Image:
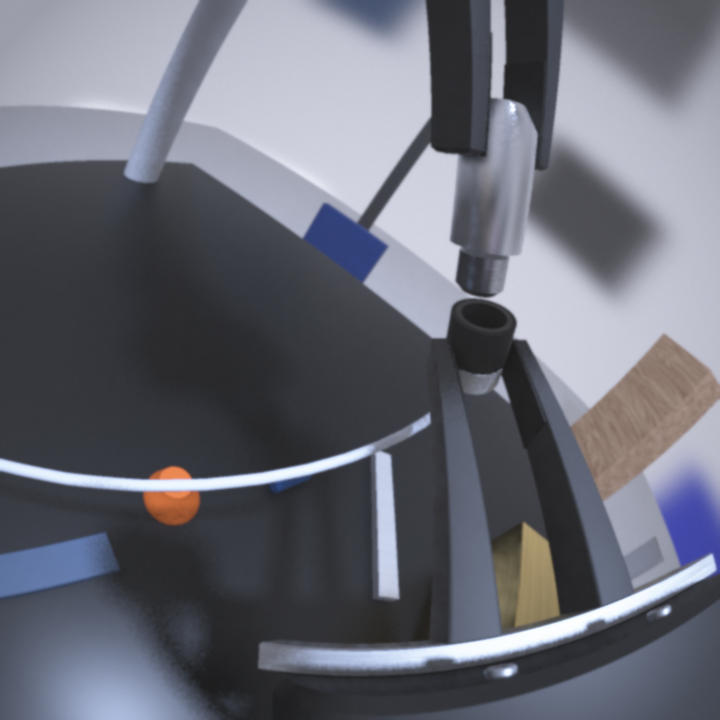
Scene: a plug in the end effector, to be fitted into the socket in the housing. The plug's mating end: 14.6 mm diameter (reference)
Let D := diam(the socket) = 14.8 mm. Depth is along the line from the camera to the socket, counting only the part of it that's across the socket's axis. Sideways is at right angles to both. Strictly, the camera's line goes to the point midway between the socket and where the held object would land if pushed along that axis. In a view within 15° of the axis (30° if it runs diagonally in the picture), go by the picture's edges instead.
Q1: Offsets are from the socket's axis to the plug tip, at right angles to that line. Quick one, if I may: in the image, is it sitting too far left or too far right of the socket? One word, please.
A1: left
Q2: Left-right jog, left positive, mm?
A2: -3.4 mm
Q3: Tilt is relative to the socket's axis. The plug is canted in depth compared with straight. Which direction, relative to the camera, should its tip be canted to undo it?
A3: Away from the camera
